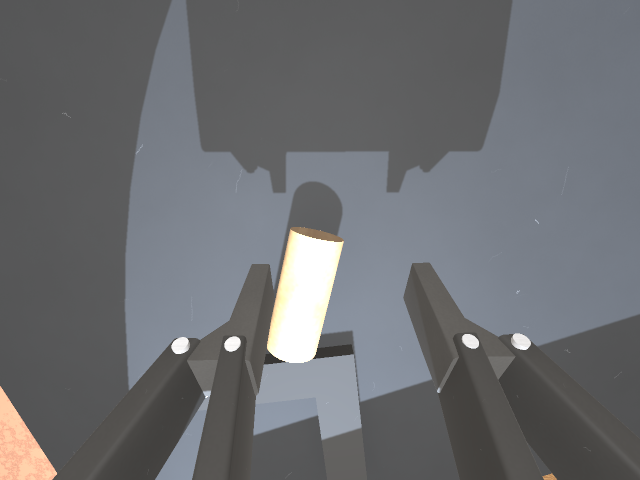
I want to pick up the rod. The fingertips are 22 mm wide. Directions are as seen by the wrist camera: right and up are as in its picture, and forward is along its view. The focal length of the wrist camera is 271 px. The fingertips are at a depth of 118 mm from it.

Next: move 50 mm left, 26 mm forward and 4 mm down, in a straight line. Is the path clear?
No.

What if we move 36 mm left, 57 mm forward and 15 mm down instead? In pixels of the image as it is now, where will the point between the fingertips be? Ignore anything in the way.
[278, 292]

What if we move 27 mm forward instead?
[336, 274]

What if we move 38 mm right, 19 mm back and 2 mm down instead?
[446, 294]

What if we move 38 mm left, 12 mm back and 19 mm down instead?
[244, 336]
